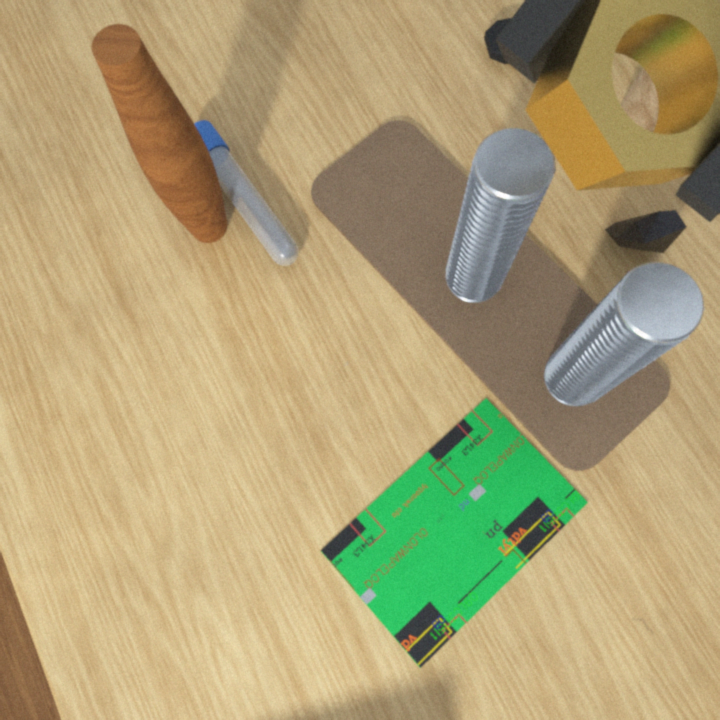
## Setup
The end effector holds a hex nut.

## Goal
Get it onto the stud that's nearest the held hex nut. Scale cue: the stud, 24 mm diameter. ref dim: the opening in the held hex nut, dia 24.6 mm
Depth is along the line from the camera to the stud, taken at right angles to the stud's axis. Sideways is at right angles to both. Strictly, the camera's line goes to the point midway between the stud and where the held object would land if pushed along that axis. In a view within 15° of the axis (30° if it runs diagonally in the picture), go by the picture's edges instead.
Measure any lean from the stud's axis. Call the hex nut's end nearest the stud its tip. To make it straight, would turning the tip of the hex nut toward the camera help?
Yes
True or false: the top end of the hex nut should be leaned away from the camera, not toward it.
True
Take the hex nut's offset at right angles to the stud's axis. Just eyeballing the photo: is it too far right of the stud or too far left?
It's too far right.
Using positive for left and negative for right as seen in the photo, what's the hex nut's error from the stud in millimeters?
-16.9 mm
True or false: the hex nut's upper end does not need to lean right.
true
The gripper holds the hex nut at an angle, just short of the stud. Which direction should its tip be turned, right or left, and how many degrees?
Right, 18.8 degrees
